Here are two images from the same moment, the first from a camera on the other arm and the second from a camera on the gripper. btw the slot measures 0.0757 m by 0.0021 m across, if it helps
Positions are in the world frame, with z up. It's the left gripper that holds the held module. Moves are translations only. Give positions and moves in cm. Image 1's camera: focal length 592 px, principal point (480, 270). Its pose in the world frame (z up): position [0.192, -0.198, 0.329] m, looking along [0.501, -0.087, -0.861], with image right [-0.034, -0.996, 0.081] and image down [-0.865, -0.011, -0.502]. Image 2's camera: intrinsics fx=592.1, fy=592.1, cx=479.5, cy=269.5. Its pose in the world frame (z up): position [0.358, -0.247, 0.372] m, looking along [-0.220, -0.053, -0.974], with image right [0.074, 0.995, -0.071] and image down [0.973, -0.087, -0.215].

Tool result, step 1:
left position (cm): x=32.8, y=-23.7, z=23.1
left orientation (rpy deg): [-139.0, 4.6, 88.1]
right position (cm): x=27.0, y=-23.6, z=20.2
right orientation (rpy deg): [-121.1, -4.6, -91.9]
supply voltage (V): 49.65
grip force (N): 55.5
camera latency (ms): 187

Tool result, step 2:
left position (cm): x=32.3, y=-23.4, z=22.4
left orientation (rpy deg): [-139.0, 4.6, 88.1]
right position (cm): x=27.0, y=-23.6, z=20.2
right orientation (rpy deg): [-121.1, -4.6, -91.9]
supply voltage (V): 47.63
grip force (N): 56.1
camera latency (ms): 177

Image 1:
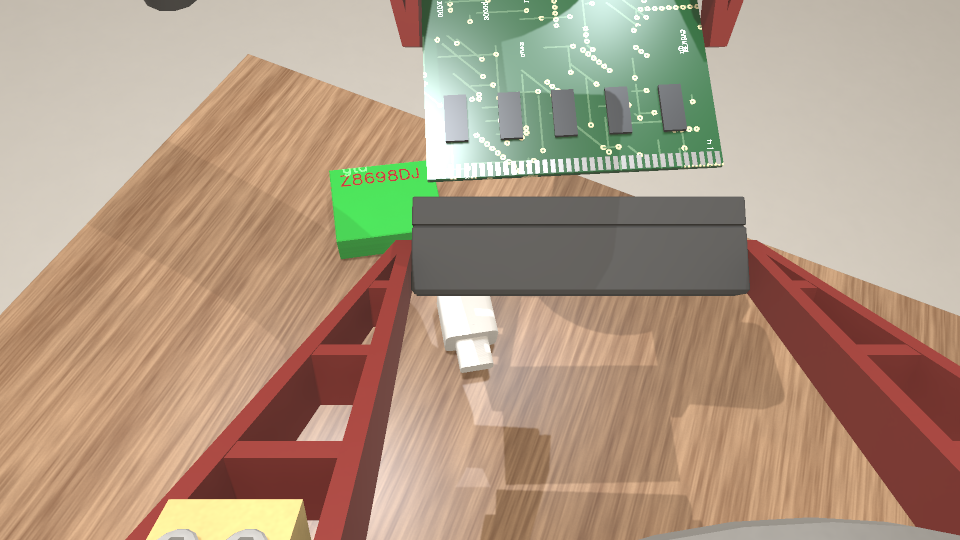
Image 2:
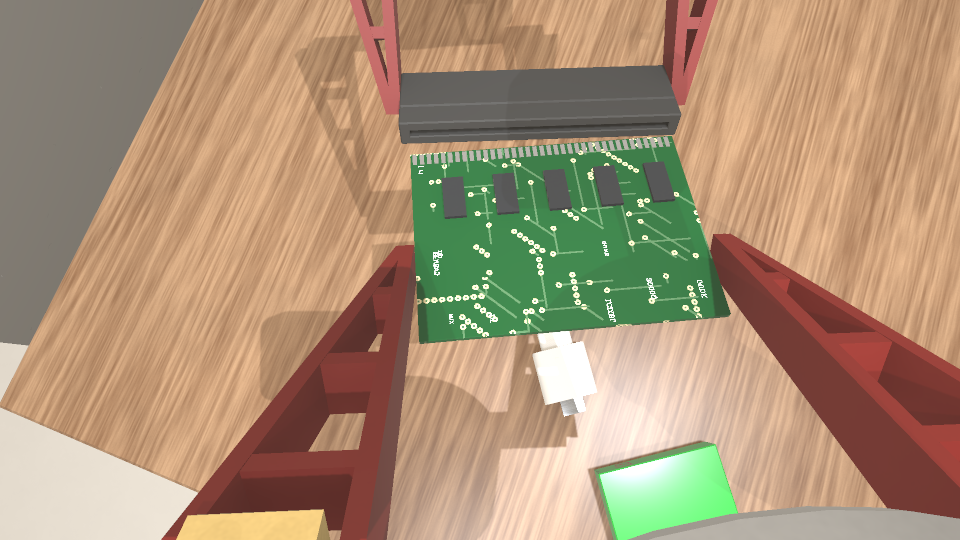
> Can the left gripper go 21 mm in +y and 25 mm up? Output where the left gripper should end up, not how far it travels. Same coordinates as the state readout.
x=32.3, y=-21.3, z=24.9
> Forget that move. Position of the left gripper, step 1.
x=32.8, y=-23.7, z=23.1
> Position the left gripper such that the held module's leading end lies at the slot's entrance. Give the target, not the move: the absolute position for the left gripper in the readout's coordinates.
x=31.7, y=-23.4, z=22.2
